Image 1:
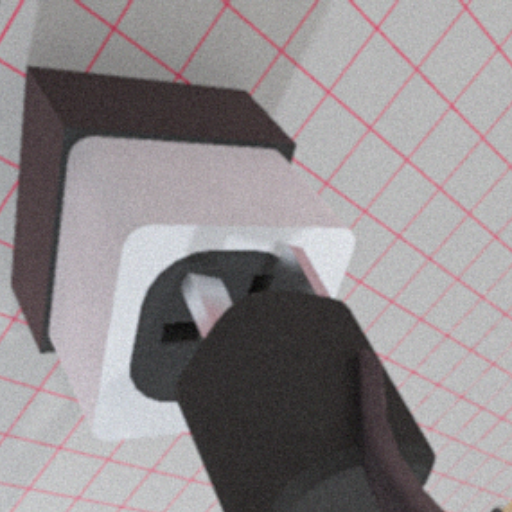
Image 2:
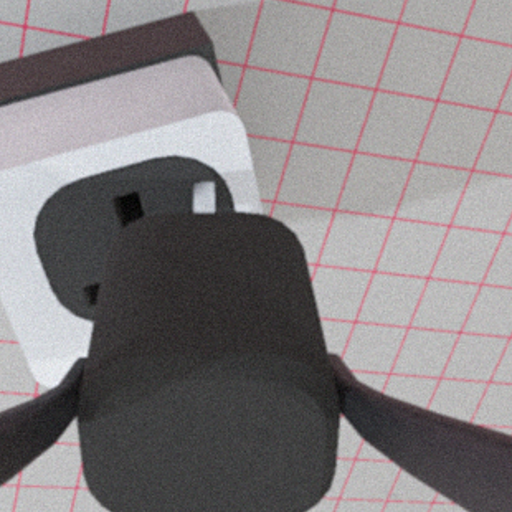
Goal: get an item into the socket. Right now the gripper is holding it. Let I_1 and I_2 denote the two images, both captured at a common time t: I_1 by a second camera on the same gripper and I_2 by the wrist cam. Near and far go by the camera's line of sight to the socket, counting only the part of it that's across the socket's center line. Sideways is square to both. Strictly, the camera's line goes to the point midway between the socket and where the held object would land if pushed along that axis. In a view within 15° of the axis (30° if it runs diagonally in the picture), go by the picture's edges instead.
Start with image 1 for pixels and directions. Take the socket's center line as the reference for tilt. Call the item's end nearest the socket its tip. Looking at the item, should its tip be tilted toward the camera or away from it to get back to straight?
away

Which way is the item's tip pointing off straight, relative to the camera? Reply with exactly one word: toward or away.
toward

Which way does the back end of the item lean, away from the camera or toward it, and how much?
Away from the camera, 7 degrees.

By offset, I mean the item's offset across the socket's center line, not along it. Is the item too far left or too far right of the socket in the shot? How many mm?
Right, 8.5 mm

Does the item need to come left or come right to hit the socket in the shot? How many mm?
Left, 8.5 mm

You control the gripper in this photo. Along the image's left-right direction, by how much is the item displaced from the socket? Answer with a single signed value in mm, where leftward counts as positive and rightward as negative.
-8.5 mm

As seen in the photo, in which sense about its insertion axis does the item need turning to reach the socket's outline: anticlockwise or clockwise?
anticlockwise

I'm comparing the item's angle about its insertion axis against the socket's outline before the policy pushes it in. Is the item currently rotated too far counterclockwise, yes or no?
No.

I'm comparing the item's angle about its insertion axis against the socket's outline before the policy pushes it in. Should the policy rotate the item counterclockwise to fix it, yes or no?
Yes.

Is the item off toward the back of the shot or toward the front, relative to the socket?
Toward the front

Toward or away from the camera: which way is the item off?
Toward the camera

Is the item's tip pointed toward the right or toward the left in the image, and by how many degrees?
Toward the right, 6°

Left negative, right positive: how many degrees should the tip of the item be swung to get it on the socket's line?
-6°
